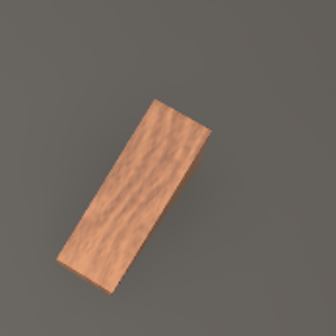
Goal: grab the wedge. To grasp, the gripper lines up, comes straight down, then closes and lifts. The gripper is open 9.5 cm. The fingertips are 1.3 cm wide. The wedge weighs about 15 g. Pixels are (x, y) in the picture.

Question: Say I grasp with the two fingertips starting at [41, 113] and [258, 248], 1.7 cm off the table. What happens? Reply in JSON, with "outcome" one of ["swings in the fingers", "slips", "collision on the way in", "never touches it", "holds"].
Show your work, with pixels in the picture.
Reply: Way in: clear.
The fingers overlap it by 0.5 cm from their tips.
Width at the pads: 2.3 cm
Once gripped, the pads press on it head-on.
Weight: about 15 g
Center of mass: [143, 184], 0.0 cm horizontally from the middle of where it's gripped
The pads can hold that.
Answer: {"outcome": "holds"}
